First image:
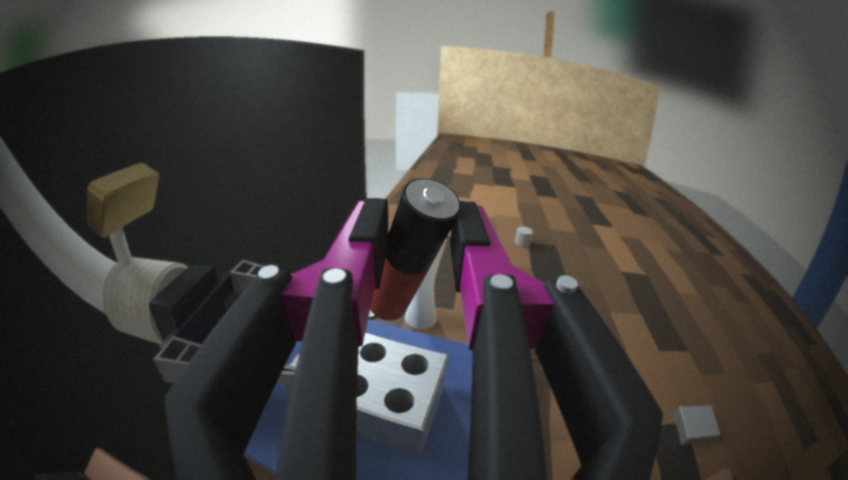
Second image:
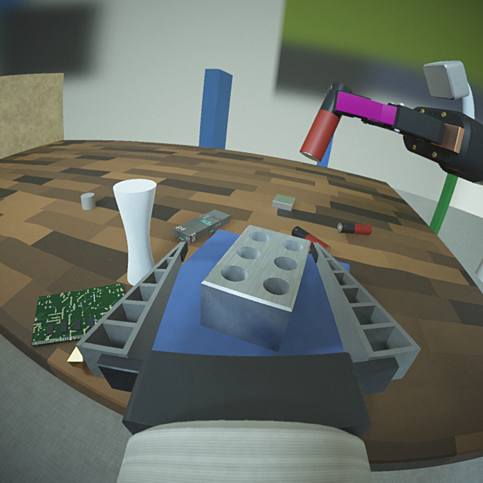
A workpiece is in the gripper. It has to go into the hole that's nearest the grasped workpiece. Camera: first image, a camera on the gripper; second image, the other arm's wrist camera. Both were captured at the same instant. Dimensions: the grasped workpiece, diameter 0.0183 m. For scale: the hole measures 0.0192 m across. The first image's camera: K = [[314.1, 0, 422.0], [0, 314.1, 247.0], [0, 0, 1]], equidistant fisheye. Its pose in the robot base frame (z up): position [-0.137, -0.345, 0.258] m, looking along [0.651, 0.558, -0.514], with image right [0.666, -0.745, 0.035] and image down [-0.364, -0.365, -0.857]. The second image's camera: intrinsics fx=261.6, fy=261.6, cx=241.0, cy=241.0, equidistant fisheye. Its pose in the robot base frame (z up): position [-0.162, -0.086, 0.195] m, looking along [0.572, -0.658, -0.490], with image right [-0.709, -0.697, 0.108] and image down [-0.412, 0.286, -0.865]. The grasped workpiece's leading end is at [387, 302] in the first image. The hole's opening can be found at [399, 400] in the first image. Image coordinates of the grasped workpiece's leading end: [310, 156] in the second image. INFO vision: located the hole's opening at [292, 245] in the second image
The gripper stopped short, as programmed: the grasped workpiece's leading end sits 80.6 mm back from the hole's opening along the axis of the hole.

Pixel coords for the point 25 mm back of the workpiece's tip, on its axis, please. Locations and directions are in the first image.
[400, 272]
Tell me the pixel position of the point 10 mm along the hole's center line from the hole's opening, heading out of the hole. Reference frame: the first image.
[398, 392]
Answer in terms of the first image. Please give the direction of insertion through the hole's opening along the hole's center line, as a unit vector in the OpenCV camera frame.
[-0.03, 0.86, 0.51]
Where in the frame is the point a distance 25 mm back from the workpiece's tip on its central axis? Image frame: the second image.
[323, 129]
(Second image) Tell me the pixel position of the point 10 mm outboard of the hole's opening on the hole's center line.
[294, 235]
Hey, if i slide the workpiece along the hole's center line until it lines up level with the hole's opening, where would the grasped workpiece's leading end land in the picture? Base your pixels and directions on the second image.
[290, 247]
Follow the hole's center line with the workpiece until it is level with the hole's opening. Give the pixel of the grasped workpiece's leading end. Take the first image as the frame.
[392, 397]
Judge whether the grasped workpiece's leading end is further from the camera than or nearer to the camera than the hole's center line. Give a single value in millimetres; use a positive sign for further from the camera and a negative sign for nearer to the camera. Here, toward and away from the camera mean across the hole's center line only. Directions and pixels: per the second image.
-4
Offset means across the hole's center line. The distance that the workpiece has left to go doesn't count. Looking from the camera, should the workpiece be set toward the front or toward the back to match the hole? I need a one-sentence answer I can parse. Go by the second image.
It should be set toward the back.
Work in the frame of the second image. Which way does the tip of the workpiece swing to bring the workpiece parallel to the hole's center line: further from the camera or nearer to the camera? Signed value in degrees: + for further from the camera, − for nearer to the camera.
+20
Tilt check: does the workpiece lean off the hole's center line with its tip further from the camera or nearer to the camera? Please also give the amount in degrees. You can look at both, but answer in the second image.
20 degrees nearer
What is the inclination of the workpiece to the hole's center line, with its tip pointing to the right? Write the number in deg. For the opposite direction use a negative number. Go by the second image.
-14
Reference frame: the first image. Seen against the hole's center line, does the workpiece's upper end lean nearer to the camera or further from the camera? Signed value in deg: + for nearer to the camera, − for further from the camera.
+20
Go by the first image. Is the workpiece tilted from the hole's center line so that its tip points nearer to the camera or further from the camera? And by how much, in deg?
20 degrees further
